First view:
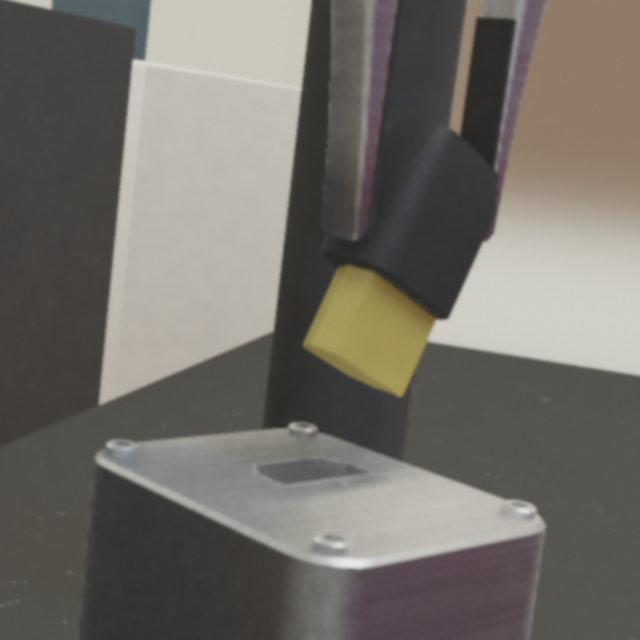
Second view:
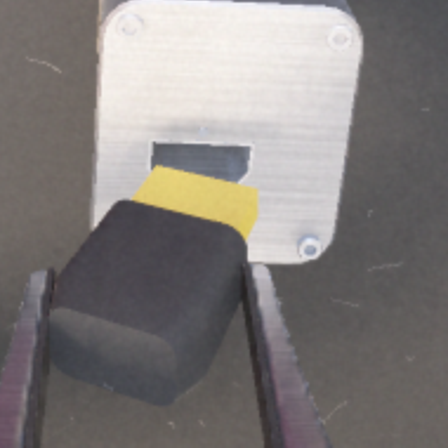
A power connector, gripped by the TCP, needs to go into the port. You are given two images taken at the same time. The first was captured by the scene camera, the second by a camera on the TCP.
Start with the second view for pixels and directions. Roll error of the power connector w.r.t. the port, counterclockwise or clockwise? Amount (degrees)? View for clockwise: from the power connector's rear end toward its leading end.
5 degrees counterclockwise
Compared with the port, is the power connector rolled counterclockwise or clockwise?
Counterclockwise
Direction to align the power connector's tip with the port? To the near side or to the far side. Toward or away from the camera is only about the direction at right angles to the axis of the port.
Far side
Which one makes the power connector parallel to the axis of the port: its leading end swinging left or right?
Left
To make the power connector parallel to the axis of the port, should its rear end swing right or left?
Right
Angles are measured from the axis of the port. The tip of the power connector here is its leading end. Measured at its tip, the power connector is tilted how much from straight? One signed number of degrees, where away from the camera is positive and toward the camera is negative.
+6°
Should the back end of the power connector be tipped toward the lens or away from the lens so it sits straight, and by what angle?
Away from the lens, 6°
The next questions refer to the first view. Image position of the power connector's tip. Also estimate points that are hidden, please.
(347, 369)
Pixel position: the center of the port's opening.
(308, 470)
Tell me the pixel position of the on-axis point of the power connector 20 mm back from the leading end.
(399, 254)
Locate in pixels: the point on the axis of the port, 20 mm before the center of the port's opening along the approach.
(322, 348)
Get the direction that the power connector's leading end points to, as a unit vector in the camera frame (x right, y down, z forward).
[-0.42, 0.90, -0.13]
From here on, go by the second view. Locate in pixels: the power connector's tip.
(206, 199)
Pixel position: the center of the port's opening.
(199, 165)
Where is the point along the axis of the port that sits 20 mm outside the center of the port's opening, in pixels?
(207, 233)
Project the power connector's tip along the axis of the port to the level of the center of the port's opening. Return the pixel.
(199, 141)
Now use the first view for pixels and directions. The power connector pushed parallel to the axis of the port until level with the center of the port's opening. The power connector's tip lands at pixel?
(334, 479)
